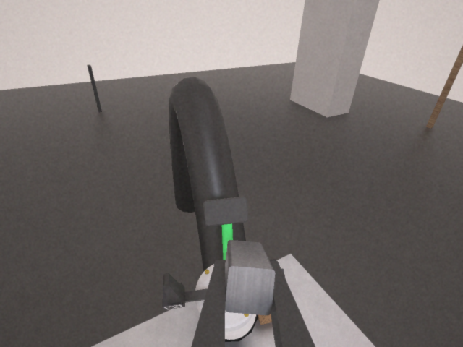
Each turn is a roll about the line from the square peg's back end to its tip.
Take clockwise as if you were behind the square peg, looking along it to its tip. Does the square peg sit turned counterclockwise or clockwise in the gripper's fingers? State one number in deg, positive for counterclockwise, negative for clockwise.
-4
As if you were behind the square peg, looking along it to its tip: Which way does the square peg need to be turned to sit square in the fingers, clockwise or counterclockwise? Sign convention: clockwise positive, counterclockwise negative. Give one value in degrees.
-4
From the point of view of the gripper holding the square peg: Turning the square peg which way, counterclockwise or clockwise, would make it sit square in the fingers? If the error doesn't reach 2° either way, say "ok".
Counterclockwise
